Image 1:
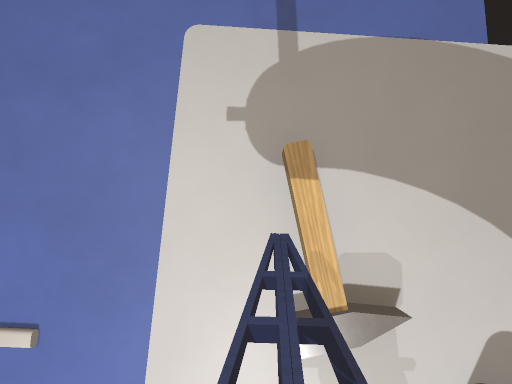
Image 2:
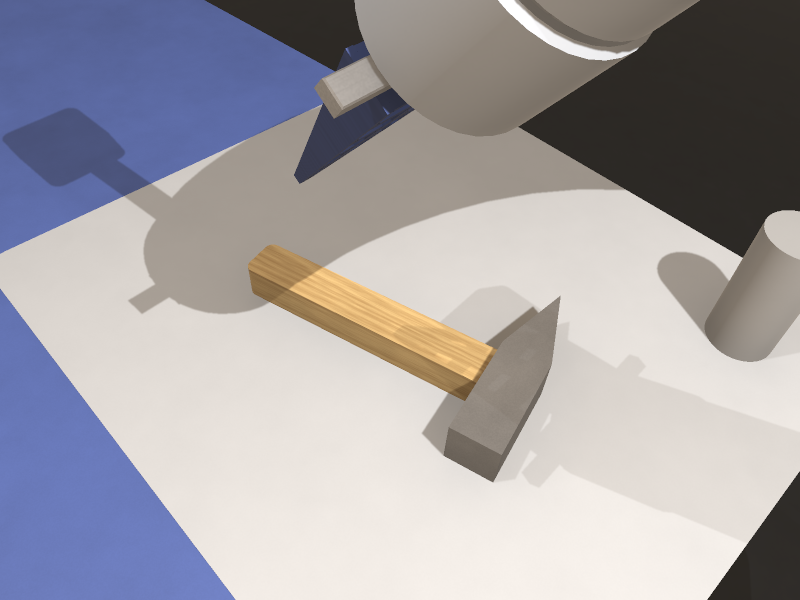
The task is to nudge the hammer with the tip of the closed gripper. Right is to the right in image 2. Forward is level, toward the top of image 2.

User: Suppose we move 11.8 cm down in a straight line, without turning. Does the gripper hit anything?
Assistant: No.
